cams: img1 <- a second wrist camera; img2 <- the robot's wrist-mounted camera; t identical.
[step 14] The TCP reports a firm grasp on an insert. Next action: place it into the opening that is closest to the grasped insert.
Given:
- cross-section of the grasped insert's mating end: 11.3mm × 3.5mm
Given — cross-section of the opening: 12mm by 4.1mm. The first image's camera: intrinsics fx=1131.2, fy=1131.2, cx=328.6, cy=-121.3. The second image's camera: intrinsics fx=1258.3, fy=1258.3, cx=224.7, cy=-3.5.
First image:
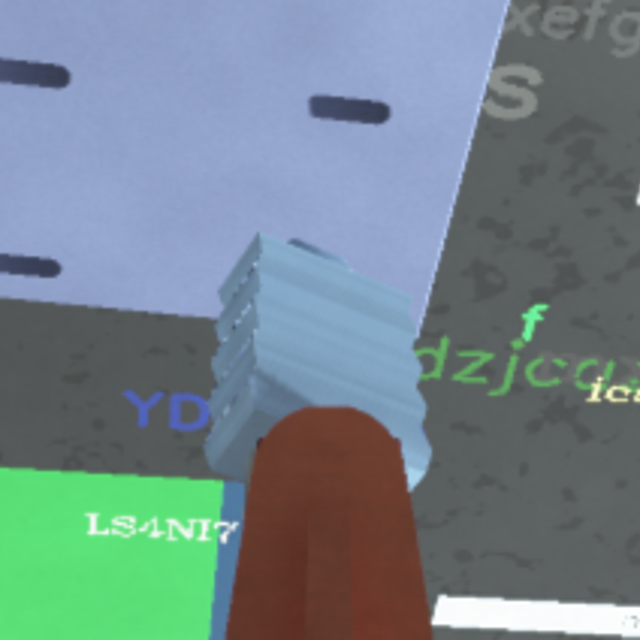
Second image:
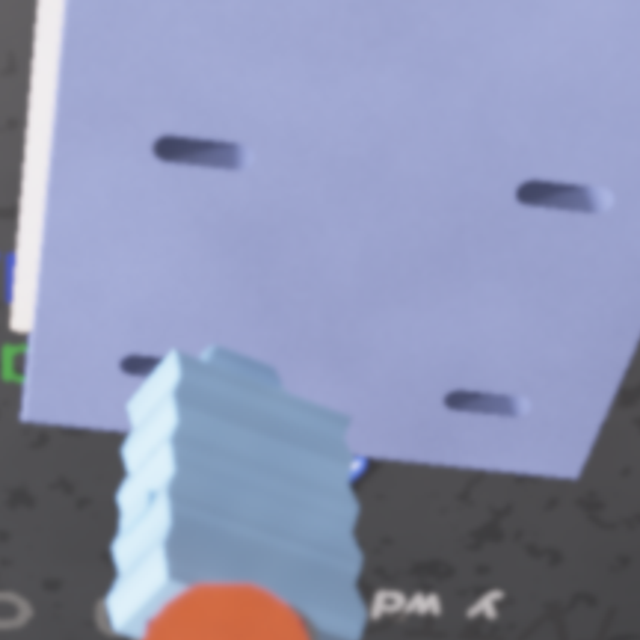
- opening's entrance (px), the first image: (348, 109)
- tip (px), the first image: (315, 255)
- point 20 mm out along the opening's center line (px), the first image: (351, 217)
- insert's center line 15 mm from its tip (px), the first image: (316, 362)
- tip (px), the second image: (240, 362)
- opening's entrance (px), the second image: (202, 152)
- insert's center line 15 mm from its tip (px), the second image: (238, 499)
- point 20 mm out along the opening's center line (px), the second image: (198, 273)
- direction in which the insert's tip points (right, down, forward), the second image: [0.02, -0.57, 0.82]
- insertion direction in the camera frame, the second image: [0.01, -0.52, 0.86]
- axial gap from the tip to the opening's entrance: 29.0 mm
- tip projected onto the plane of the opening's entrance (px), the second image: (239, 174)
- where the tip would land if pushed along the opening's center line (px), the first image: (316, 91)
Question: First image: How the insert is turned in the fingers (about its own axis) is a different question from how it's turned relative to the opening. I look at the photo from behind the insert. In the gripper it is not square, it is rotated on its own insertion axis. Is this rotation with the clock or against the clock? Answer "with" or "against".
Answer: with
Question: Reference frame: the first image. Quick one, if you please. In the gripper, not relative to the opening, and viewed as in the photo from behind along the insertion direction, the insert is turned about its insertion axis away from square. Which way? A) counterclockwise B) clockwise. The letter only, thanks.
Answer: B
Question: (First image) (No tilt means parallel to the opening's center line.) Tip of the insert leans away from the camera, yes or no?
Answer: Yes
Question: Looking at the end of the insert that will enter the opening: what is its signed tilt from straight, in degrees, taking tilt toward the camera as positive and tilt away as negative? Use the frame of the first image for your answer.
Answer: -4°
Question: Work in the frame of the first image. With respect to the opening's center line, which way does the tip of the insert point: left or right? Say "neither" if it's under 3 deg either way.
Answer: neither
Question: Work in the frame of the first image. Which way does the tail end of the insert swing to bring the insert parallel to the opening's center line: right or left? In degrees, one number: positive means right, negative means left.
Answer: -1
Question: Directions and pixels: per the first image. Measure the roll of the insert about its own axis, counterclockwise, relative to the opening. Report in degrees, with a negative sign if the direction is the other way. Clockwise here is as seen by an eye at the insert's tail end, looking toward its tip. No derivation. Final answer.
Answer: -21
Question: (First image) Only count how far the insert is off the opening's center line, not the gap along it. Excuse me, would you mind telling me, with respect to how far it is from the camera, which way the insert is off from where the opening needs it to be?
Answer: Too near the camera
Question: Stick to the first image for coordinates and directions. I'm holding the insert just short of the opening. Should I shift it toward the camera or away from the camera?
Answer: I should shift it away from the camera.
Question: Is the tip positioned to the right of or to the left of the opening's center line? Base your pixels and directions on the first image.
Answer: left
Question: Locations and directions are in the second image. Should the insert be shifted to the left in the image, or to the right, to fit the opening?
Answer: It should be shifted to the left.
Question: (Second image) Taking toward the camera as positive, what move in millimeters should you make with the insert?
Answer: 3.2 mm
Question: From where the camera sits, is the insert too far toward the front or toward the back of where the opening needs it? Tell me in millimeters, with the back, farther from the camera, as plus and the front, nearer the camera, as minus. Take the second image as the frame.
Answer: +3.2 mm
